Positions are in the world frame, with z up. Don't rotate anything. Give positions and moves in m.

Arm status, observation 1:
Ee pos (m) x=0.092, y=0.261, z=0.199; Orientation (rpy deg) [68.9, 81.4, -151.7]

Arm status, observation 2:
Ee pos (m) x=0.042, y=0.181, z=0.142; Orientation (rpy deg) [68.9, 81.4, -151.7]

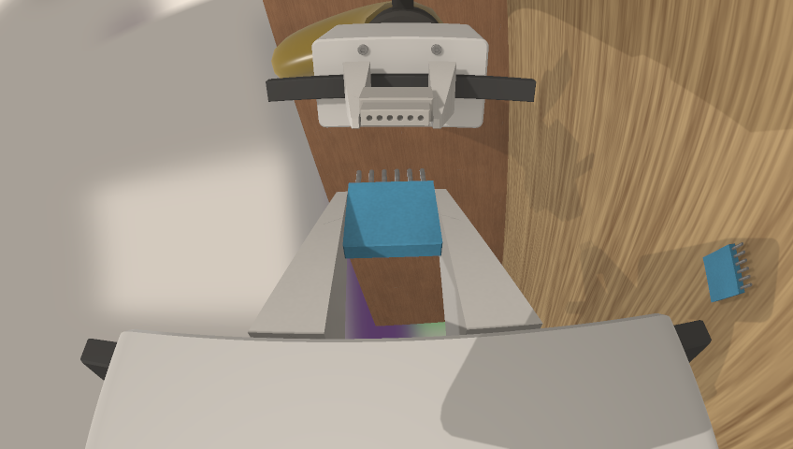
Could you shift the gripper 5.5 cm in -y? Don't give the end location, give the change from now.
x=0.000, y=-0.055, z=0.000
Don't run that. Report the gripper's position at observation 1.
x=0.092, y=0.261, z=0.199
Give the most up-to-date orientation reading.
[68.9, 81.4, -151.7]
